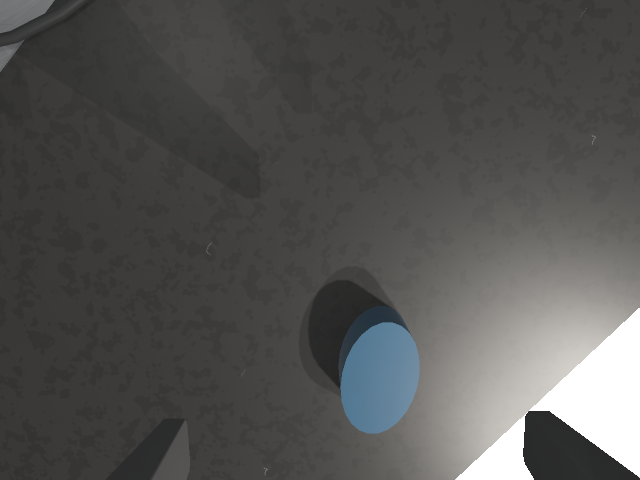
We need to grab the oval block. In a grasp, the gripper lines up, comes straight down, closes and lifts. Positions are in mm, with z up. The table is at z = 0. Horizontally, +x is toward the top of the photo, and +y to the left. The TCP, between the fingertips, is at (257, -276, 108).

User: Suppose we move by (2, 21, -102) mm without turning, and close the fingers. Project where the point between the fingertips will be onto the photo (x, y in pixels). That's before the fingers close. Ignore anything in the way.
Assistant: (300, 318)

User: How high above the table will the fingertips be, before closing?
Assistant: 6 mm

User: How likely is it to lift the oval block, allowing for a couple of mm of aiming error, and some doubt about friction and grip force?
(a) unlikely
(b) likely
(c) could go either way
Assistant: a

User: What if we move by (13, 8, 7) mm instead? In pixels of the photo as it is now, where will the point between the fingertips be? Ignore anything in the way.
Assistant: (330, 411)
